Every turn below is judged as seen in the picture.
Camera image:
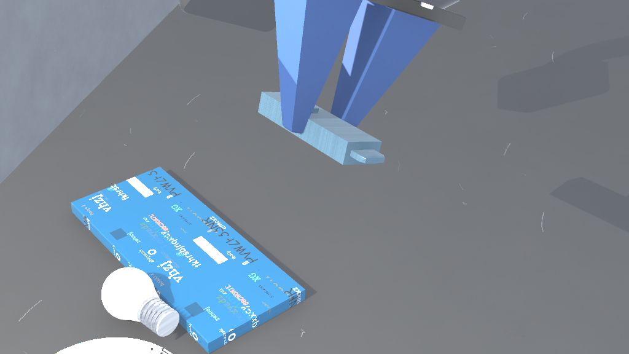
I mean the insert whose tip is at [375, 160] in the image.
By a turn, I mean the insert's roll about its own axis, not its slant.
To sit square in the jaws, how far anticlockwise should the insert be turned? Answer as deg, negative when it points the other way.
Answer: -8
